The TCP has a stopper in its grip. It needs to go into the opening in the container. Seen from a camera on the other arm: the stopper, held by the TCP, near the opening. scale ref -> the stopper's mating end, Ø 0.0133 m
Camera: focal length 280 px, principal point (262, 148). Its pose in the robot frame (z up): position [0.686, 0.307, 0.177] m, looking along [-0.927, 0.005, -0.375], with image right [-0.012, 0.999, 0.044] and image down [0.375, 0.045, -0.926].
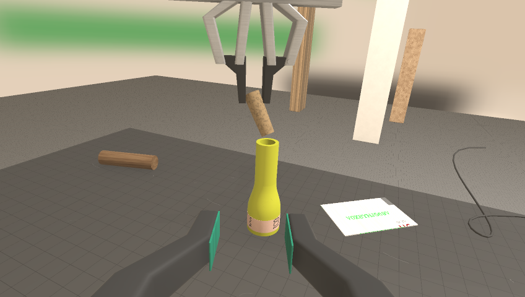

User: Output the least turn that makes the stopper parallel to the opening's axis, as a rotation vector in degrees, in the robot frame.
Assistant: [-25, 18, 0]
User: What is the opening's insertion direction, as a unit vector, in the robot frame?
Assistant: [0.00, 0.00, -1.00]
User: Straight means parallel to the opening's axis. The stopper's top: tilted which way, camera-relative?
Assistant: Away from the camera.
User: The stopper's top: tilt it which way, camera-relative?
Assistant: Toward the camera.
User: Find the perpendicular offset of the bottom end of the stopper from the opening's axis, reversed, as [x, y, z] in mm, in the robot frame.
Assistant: [-0.8, 0.0, 0.0]
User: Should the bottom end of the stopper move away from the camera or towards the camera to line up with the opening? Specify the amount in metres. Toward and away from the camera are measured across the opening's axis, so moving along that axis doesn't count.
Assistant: Unclear from this view: probably between 0.0040 m towards and 0.0070 m away. A closer look or another angle would help.
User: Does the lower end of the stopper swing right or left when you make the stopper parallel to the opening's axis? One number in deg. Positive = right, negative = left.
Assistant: -25
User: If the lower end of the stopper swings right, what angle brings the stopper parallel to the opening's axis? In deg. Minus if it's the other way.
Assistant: -25
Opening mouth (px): (267, 141)
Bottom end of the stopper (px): (268, 134)
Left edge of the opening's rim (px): (259, 141)
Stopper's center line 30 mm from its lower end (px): (255, 102)
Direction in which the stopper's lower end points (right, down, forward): [0.38, 0.92, 0.04]
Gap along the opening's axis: 0.0074 m
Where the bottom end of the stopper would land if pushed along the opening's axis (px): (267, 142)
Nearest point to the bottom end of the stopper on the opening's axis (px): (268, 134)
